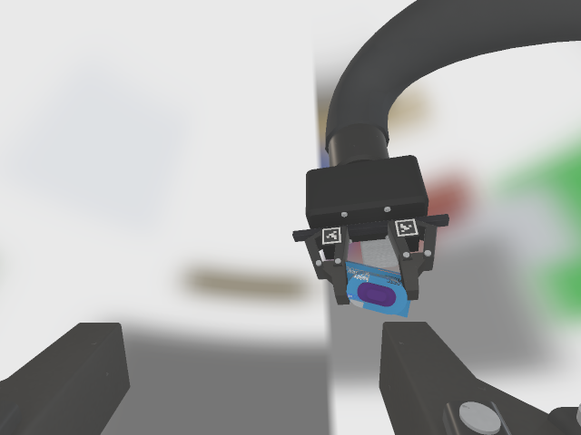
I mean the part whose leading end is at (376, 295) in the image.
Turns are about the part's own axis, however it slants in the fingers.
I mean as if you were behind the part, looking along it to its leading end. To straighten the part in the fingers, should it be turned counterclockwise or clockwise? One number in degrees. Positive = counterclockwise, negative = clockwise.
-18.5
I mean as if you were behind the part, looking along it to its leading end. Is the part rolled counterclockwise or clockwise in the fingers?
Counterclockwise
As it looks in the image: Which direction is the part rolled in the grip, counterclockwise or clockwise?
Clockwise
